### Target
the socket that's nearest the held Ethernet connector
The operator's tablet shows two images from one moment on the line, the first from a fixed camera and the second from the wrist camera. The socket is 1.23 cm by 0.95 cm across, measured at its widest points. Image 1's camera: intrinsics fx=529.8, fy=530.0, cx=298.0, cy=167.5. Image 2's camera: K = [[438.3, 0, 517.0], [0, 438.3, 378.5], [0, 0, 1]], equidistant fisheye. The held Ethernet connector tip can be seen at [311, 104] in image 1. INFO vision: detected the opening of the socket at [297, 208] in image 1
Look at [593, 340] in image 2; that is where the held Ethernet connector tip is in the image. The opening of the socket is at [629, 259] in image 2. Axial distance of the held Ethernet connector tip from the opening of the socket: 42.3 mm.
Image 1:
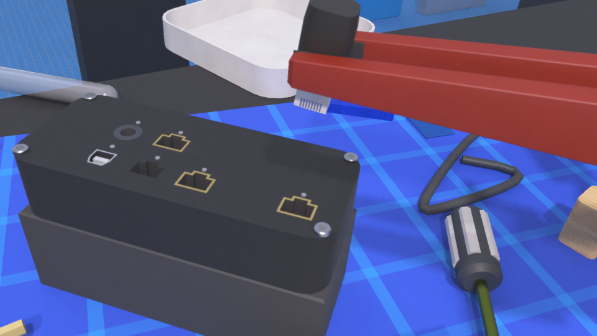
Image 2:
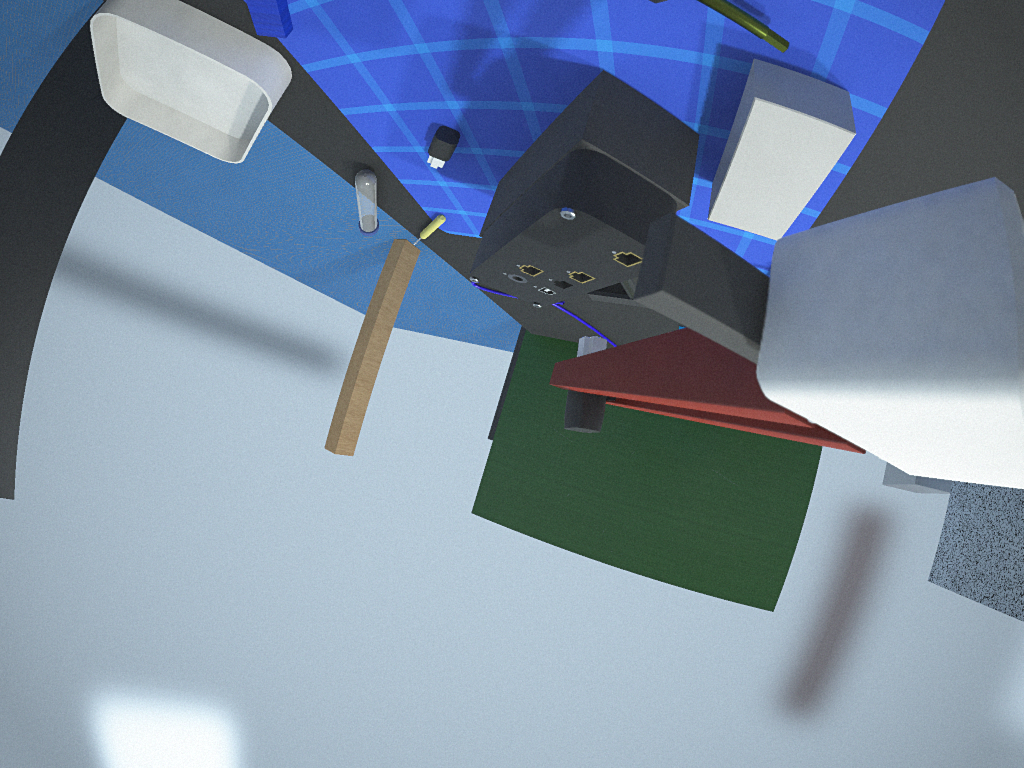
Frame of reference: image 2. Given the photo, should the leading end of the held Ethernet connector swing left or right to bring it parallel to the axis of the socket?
Right

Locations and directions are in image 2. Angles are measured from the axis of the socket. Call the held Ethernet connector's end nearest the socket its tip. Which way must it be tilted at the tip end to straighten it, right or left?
right

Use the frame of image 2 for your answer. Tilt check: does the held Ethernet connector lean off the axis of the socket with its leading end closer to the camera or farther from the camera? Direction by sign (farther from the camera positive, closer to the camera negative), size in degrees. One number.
+4

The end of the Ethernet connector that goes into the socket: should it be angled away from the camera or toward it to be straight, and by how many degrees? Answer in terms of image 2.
Toward the camera, 4°

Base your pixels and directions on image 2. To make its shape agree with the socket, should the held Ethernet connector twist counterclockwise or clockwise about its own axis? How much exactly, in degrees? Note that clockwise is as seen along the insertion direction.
Clockwise, 3 deg

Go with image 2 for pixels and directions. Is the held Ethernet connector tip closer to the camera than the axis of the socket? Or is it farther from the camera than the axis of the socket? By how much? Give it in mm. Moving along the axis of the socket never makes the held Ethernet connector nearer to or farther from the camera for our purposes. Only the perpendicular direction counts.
Closer, 3.7 mm

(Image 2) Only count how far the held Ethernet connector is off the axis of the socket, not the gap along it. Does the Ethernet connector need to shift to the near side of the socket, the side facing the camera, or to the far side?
far

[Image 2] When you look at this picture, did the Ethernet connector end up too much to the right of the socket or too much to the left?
left

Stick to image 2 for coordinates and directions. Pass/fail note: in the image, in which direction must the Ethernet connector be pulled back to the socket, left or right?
Right
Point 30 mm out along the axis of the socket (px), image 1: [303, 144]
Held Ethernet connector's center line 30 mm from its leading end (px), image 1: [329, 28]
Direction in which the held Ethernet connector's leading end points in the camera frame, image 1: [-0.17, 0.71, 0.69]
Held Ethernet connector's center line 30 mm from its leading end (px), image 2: [584, 409]
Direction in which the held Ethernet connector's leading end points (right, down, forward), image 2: [0.16, -0.97, 0.20]
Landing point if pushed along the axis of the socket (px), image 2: [616, 252]
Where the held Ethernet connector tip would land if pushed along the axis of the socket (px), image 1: [302, 196]
